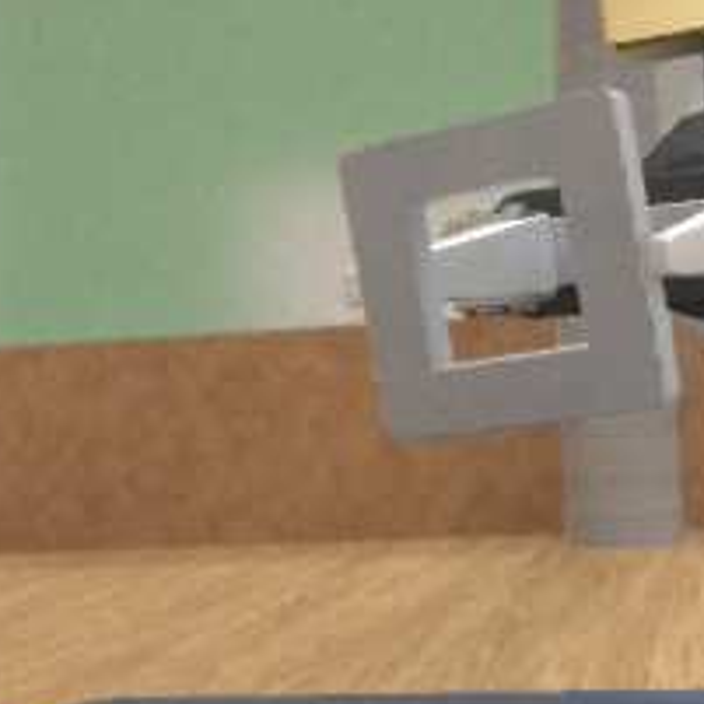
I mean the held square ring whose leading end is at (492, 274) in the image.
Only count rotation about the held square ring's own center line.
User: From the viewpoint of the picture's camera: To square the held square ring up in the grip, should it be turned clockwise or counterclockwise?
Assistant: clockwise
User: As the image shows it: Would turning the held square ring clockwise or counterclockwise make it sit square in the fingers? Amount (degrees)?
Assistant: clockwise, 4°
